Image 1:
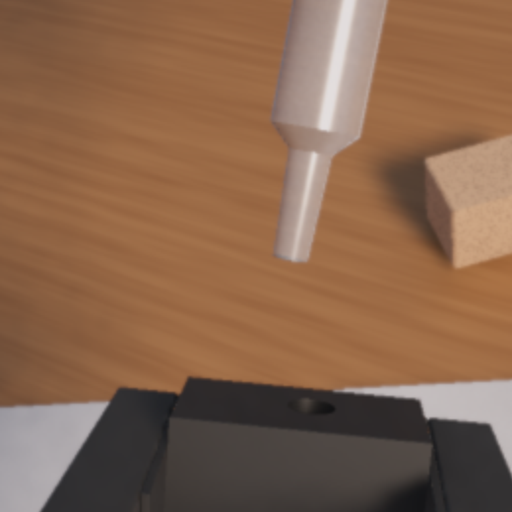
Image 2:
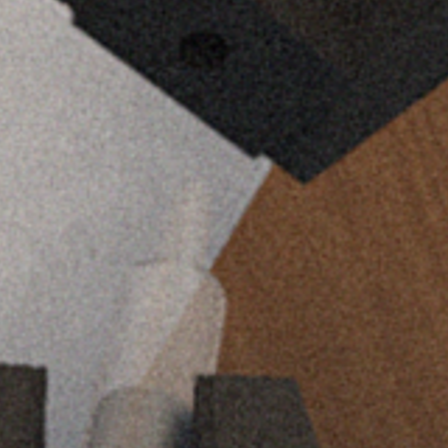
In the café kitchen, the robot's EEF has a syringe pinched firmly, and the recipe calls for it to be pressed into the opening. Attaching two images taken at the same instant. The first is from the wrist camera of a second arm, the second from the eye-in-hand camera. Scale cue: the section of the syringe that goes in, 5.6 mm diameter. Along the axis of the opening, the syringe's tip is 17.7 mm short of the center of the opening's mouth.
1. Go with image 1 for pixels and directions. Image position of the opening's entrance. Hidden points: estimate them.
(311, 406)
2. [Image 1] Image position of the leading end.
(289, 258)
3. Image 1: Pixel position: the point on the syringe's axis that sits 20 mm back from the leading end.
(319, 106)
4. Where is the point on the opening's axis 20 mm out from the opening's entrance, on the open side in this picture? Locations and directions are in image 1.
(325, 253)
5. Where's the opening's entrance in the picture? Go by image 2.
(203, 51)
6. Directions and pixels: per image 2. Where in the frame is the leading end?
(192, 195)
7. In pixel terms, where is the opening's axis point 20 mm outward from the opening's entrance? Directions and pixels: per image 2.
(205, 156)
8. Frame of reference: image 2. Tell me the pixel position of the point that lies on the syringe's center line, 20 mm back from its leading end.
(167, 316)
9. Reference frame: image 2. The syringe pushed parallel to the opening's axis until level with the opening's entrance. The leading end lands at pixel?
(191, 101)
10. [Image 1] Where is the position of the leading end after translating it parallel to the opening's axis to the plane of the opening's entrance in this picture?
(279, 388)
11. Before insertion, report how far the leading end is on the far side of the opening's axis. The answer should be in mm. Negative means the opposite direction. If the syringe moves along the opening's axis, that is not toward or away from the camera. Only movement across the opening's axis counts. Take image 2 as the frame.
7.8
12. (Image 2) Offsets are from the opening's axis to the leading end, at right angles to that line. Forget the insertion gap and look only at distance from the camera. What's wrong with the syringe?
Too far from the camera.
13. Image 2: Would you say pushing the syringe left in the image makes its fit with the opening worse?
Yes
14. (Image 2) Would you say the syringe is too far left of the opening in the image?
Yes
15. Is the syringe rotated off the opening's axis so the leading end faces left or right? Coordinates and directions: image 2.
Right
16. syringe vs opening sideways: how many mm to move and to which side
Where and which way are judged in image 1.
4.4 mm, right
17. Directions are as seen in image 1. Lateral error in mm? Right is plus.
-4.4 mm
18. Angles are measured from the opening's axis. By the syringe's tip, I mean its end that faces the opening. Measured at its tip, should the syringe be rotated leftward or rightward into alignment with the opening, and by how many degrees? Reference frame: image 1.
Rightward, 6°
